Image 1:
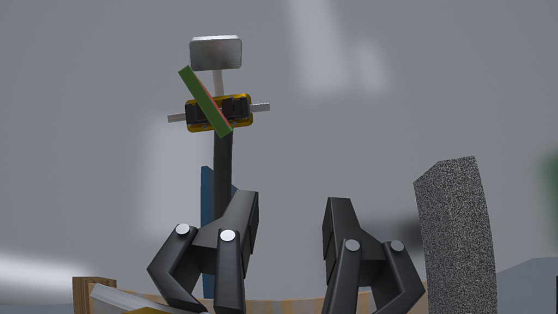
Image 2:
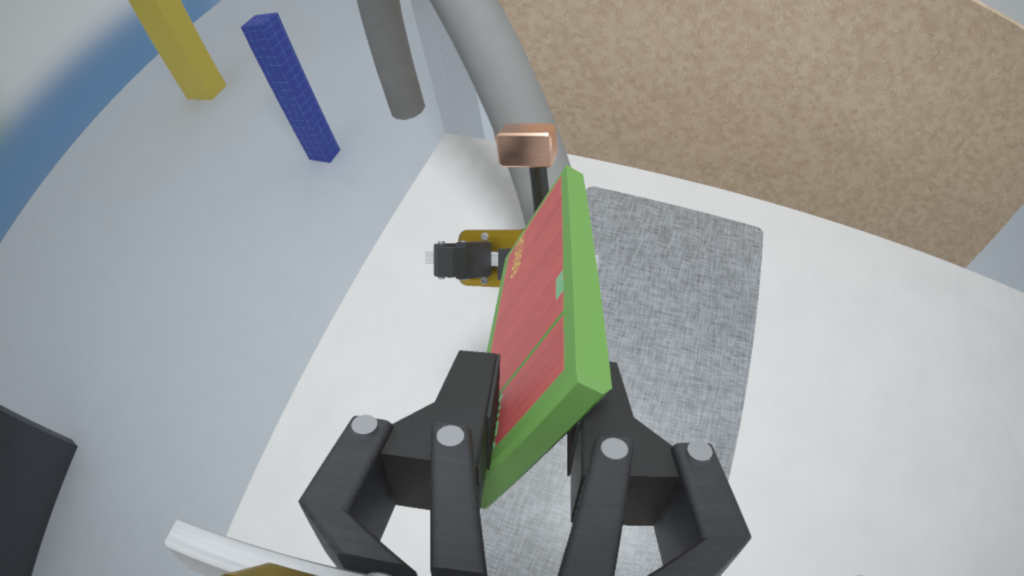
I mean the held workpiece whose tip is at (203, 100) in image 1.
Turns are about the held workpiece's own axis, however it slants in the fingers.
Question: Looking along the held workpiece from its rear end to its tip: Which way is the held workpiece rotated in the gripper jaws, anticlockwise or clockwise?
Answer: Clockwise

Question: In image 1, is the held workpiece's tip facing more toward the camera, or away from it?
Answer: Toward

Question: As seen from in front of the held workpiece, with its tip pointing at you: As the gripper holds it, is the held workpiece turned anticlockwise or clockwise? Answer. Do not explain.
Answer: Anticlockwise
